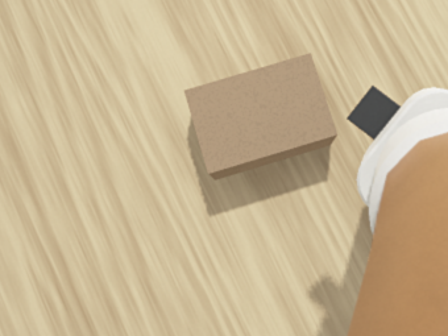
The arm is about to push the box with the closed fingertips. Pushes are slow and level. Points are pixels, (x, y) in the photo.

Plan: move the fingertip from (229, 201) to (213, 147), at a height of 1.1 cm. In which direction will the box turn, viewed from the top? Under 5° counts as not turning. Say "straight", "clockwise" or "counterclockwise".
clockwise
